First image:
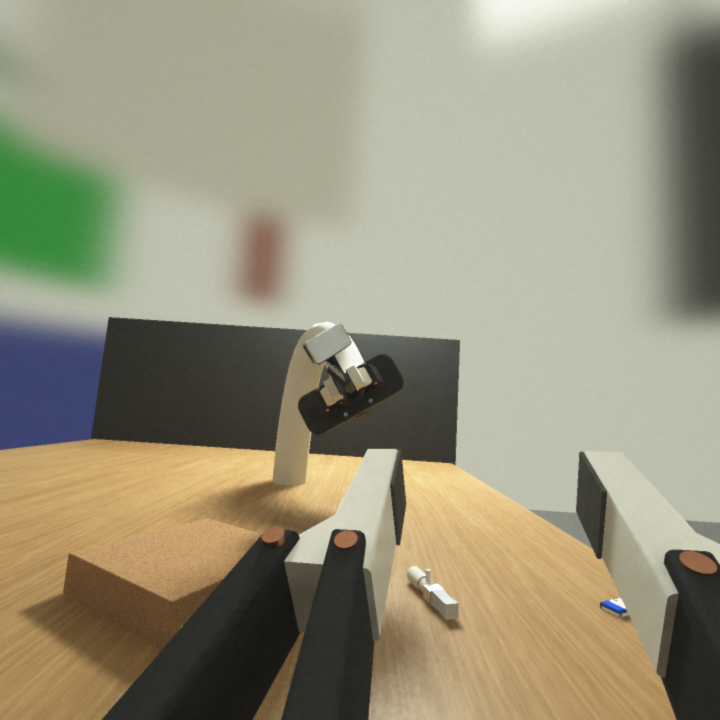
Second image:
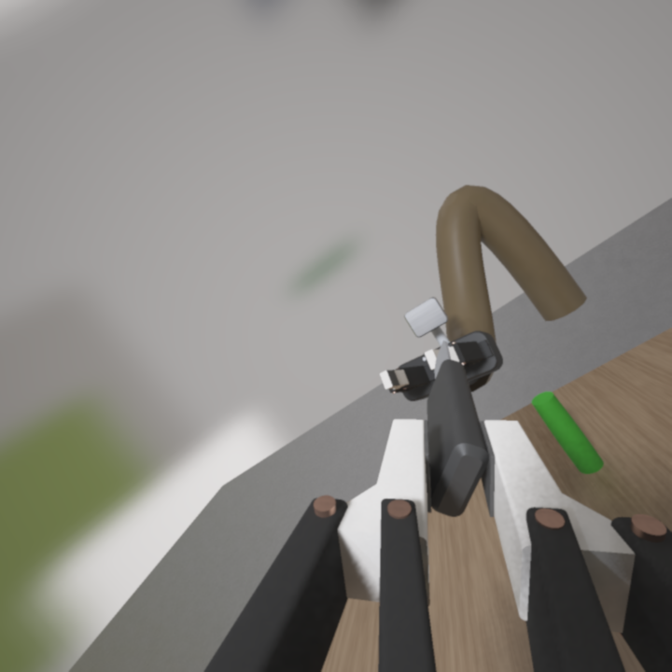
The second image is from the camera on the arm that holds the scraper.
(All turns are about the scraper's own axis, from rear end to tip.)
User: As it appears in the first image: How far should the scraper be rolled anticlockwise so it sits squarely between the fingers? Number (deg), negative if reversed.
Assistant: -21
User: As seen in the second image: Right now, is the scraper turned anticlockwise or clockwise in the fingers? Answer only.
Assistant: Clockwise
